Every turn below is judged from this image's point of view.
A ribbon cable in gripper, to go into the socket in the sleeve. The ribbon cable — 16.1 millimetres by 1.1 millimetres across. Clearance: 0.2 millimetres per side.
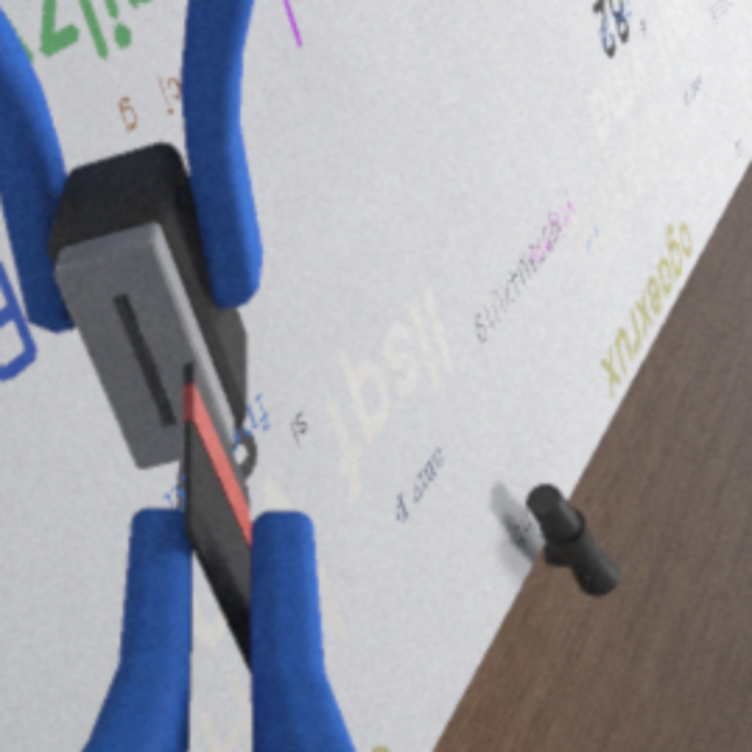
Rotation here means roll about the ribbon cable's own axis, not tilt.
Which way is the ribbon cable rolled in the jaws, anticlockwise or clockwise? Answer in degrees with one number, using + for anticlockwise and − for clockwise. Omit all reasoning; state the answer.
20.0
